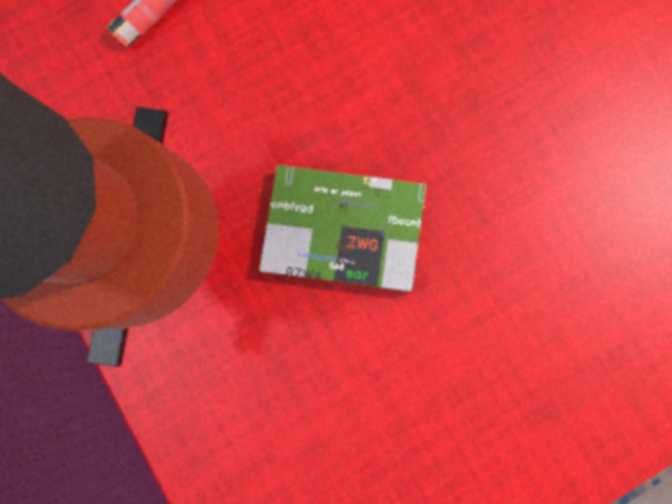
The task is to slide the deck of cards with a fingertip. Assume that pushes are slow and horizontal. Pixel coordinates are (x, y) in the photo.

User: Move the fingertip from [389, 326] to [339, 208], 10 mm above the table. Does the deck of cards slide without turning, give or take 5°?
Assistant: No
